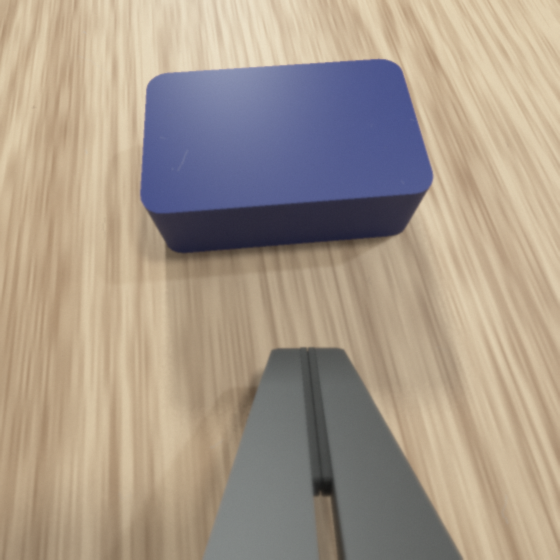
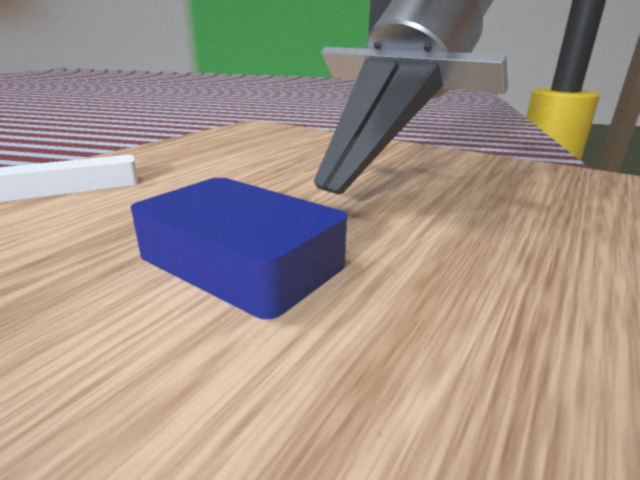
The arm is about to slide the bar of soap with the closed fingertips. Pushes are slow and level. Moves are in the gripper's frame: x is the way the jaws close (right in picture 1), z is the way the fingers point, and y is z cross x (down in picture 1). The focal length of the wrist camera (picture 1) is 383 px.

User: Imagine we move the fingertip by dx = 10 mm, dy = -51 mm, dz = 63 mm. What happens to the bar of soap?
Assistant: It slides, and turns counterclockwise by about 25° (seen from above).
